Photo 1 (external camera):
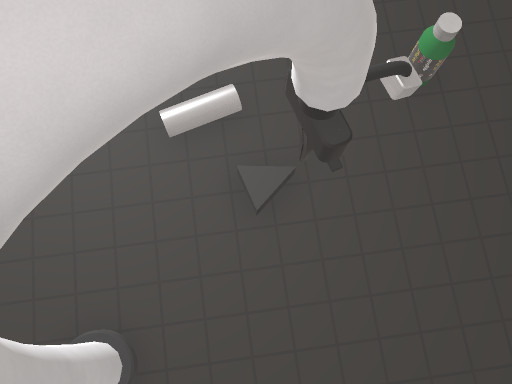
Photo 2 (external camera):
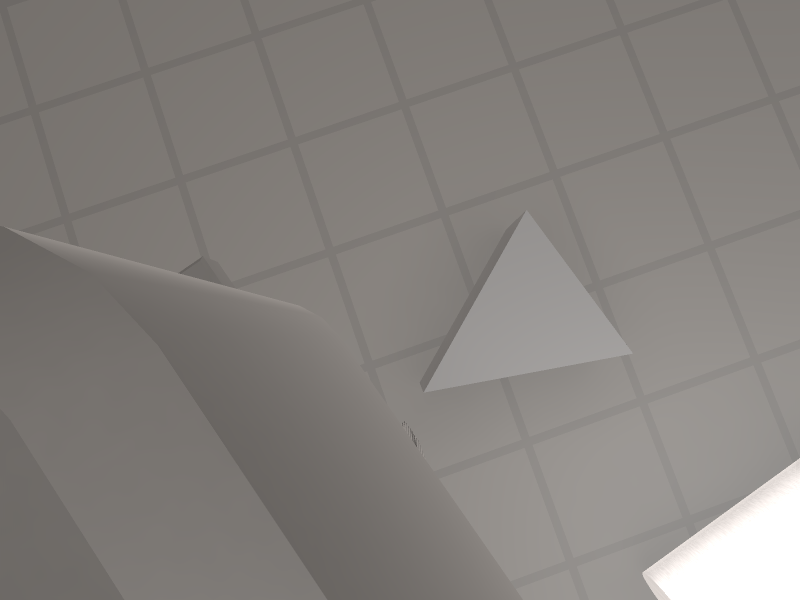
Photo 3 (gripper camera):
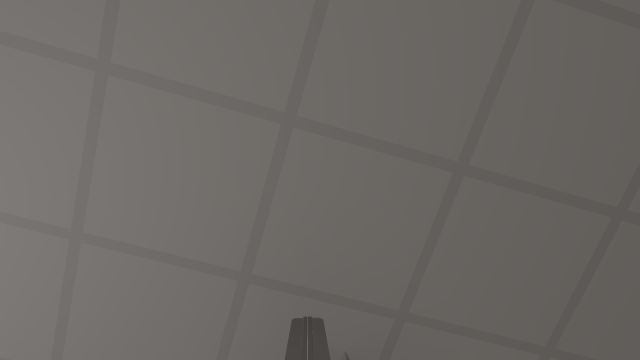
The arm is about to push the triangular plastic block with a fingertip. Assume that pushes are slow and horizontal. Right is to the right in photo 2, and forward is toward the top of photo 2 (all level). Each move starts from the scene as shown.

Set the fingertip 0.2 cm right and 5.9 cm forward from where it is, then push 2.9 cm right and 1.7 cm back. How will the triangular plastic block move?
It slides, and turns counterclockwise by about 15° (seen from above).

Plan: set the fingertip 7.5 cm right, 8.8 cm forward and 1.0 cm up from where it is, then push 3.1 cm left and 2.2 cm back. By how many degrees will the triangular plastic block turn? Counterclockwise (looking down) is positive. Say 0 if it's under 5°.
13

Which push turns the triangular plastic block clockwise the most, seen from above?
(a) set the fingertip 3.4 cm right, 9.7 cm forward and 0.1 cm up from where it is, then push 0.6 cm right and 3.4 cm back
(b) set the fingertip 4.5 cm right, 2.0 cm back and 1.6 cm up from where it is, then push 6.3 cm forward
(a)

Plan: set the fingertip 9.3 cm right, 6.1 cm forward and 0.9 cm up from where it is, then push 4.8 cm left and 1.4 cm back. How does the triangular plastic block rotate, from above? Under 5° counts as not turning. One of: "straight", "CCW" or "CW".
straight

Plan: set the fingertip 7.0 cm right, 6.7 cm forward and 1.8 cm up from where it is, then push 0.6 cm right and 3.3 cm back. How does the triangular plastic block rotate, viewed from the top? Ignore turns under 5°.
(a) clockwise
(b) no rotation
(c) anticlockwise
a

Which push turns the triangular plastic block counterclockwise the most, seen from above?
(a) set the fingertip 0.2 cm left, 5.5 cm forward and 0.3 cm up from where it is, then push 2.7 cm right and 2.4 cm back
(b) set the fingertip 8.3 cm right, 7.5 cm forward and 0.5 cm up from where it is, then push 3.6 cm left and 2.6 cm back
(a)
